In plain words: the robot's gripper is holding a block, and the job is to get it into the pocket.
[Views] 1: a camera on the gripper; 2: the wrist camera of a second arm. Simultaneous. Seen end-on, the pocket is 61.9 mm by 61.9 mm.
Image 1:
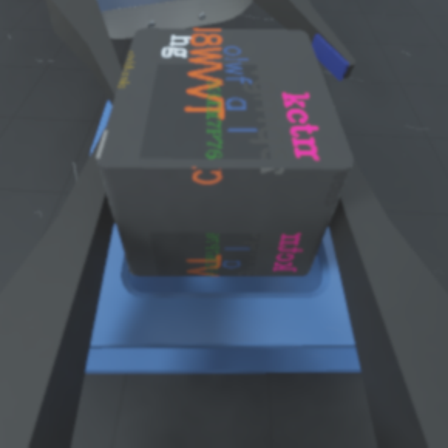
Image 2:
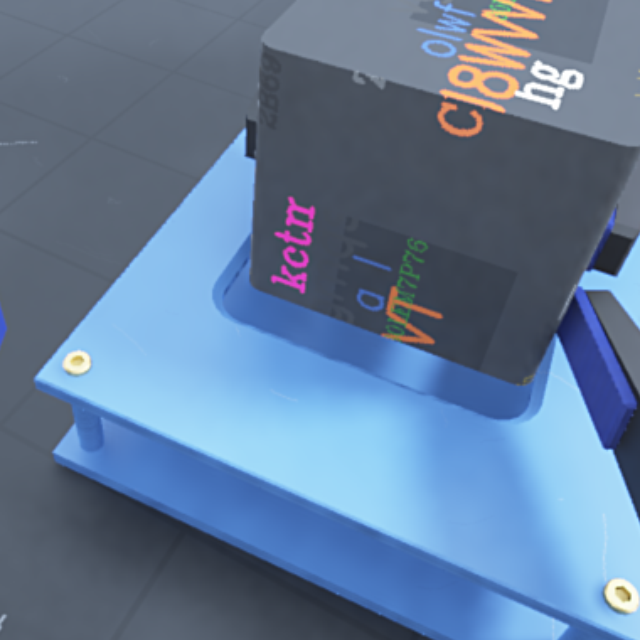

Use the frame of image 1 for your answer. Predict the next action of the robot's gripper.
It's lined up and straight, so slide it straight in.
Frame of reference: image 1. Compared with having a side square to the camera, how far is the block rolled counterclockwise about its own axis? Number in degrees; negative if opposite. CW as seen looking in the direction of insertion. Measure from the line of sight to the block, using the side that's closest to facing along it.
3
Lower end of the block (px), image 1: [219, 194]
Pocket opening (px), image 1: [224, 199]
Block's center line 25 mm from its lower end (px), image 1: [220, 149]
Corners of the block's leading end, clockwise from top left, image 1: [151, 135], [285, 136], [312, 276], [126, 276]
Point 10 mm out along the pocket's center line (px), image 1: [224, 183]
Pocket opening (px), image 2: [407, 257]
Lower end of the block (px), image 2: [421, 242]
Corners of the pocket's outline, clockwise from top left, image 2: [324, 140], [574, 217], [525, 425], [210, 304]
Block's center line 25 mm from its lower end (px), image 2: [446, 146]
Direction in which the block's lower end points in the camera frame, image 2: [-0.06, 0.73, 0.68]
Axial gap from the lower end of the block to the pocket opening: 4.5 mm
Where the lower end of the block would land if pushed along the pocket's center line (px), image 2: [417, 258]
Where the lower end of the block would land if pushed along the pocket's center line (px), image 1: [218, 201]
